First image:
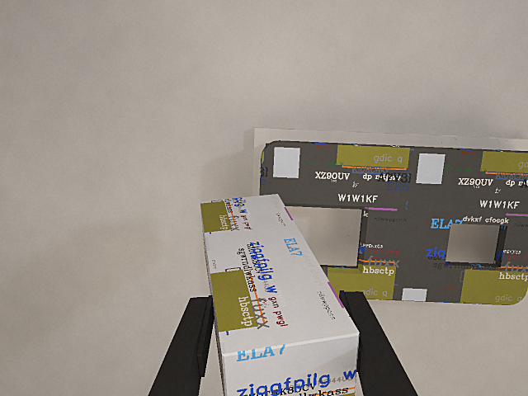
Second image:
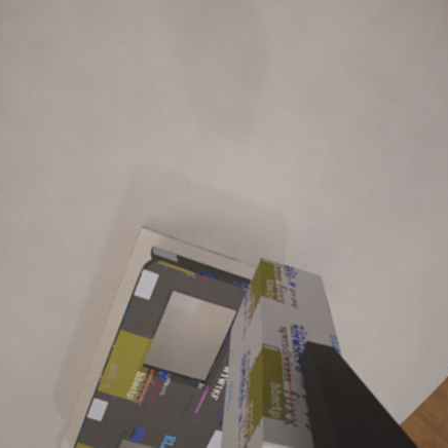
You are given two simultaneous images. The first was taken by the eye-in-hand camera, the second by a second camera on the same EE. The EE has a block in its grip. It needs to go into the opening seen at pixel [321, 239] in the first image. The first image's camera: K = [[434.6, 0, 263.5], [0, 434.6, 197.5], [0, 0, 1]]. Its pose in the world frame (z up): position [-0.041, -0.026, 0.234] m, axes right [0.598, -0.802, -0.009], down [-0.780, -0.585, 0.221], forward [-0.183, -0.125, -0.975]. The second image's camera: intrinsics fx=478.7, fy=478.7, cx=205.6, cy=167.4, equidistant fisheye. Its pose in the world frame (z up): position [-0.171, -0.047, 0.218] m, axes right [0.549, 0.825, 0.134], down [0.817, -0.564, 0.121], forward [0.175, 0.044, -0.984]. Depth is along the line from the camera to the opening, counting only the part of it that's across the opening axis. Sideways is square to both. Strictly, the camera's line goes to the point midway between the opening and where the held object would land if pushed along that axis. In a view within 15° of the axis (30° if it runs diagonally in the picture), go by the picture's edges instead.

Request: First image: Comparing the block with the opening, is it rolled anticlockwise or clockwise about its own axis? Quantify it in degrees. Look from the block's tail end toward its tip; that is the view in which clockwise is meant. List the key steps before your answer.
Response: Across its tip, its midline runs from [203, 227] to [277, 219]
Matched to the opening, that would run from [203, 224] to [276, 221]
So it's rolled about 5° anticlockwise
Final answer: Anticlockwise, 5°
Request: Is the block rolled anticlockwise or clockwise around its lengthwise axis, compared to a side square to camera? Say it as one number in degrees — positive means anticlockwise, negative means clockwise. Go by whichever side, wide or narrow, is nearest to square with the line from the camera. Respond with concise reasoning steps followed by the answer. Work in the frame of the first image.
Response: Across its tip, its midline runs from [203, 227] to [277, 219]
Square to the camera, that would run from [205, 234] to [275, 211]
So it's rolled about 13° clockwise
Final answer: -13
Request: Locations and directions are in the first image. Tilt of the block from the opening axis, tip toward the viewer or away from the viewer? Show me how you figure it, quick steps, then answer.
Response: Tip at [240, 222]
50 mm back along its center line: [263, 292]
If it were straight, that would be at [230, 268]
The difference has a component of 29.4 px away from the viewer
At about 3.06 px/mm, that's 29.4 / 3.06 = 9.6 mm
Its tail end leans asin(9.6 / 50) = 11° that way, so its tip points toward the viewer
Final answer: Toward
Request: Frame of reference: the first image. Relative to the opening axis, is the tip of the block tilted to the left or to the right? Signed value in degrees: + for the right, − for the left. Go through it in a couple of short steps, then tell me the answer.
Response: Tip at [240, 222]
50 mm back along its center line: [263, 292]
If it were straight, that would be at [230, 268]
The difference has a component of 28.5 px to the right
At about 3.26 px/mm, that's 28.5 / 3.26 = 8.7 mm
Its tail end leans asin(8.7 / 50) = 10° that way, so its tip points to the left
Final answer: -10
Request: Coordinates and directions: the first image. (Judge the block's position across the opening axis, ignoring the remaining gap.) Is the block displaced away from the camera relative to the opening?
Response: No
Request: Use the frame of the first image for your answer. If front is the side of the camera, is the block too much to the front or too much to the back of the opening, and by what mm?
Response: Too much to the front, 21.3 mm.
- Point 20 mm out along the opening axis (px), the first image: [326, 253]
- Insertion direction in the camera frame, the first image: [0.01, -0.22, 0.98]
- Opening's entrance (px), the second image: [190, 342]
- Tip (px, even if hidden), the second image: [275, 302]
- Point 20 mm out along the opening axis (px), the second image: [195, 365]
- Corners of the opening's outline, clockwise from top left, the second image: [173, 292], [239, 313], [206, 386], [142, 368]
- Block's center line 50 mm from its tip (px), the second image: [281, 392]
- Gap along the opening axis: 29.8 mm
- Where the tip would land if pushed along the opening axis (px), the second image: [256, 275]
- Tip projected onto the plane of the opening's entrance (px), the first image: [244, 205]
